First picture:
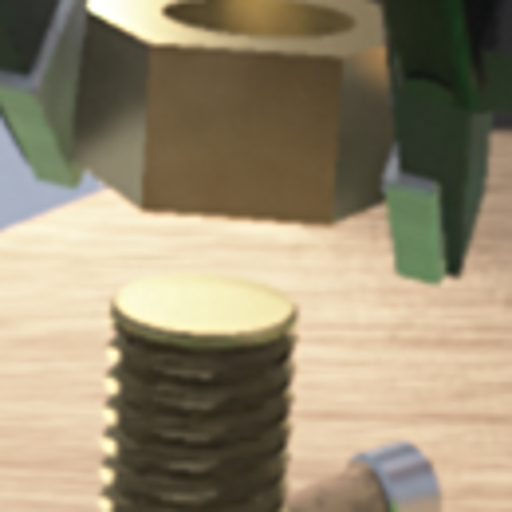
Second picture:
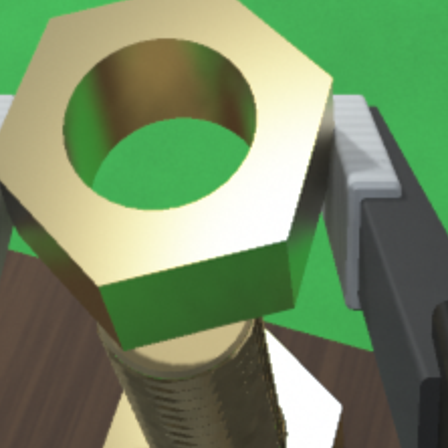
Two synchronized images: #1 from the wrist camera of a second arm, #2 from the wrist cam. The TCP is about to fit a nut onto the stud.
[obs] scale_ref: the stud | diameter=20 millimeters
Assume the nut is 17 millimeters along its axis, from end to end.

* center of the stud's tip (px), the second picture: (174, 294)

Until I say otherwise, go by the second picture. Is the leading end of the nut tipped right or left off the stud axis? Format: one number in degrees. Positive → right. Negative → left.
-1

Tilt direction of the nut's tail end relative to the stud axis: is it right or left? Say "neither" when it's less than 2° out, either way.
neither
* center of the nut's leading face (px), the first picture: (247, 176)
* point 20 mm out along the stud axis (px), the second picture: (149, 217)
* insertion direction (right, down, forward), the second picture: [0.13, 0.64, 0.76]
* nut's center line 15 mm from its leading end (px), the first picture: (257, 35)
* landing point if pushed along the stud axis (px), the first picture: (241, 285)
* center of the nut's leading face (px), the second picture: (178, 196)
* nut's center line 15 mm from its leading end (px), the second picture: (161, 130)
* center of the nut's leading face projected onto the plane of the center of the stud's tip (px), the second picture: (190, 242)

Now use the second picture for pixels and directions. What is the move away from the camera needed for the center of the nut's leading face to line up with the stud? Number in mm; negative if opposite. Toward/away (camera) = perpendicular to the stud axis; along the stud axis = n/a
-5.7
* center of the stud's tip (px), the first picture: (205, 301)
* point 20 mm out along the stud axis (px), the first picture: (215, 111)
